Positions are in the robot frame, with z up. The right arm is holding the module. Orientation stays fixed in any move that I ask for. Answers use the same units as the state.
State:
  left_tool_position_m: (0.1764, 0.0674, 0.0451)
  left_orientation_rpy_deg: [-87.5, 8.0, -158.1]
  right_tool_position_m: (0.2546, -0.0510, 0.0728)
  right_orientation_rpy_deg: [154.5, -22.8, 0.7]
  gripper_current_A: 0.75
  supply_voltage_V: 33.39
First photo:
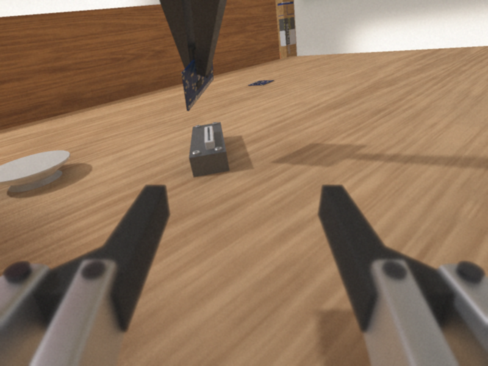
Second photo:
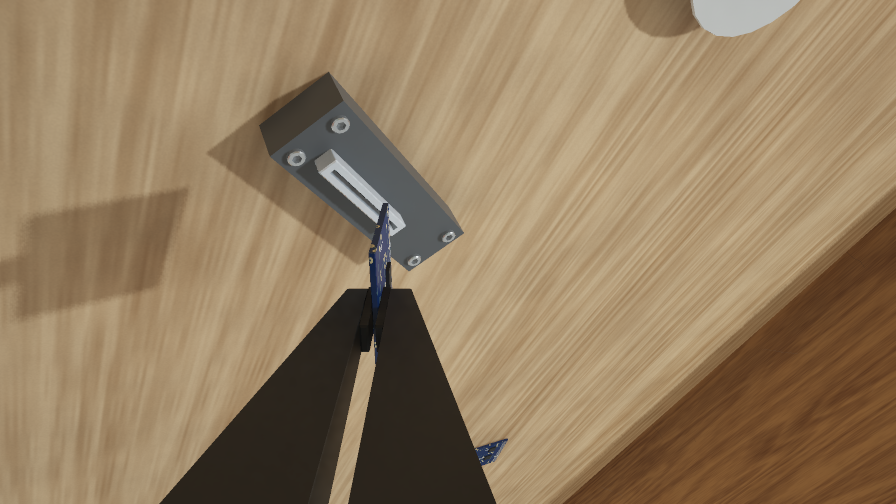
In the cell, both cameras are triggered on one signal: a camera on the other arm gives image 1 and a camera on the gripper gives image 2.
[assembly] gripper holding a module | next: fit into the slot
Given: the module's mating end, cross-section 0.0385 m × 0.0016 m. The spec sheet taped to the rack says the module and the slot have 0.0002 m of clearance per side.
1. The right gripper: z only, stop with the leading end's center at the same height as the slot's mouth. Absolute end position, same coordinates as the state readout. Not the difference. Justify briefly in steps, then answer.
Now at (0.2546, -0.0510, 0.0728)
Move by (0.0000, 0.0000, -0.0327)
x: 0.2546 + 0.0000 = 0.2546
y: -0.0510 + 0.0000 = -0.0510
z: 0.0728 - 0.0327 = 0.0401
Answer: (0.2546, -0.0510, 0.0401)
